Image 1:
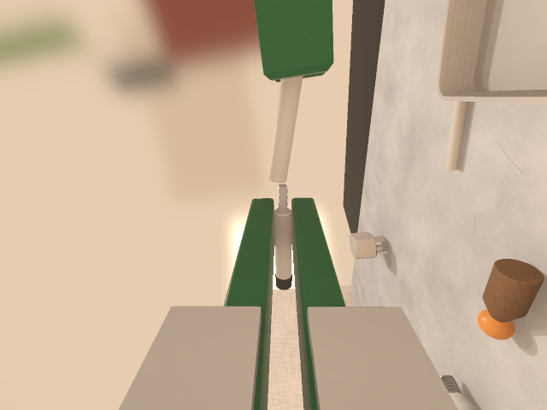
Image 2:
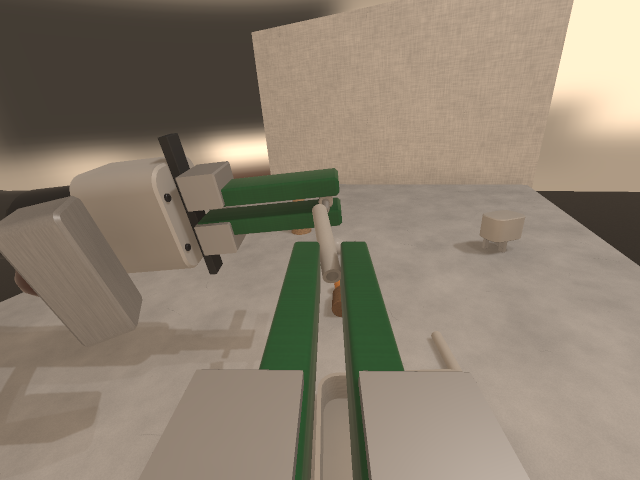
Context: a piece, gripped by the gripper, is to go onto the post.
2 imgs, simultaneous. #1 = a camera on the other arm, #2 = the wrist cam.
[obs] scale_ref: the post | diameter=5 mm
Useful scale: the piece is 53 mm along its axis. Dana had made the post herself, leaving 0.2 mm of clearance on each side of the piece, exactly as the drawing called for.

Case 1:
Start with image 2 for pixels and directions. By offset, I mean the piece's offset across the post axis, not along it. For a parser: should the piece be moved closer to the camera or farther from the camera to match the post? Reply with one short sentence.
It should be moved farther from the camera.
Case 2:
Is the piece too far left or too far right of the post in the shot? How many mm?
Left, 3.6 mm
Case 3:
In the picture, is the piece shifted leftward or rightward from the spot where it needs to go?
It's shifted leftward.
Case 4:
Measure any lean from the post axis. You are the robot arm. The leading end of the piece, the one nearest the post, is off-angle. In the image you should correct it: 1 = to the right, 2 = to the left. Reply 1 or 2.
1
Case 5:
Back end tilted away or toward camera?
away
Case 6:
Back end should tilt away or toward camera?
toward
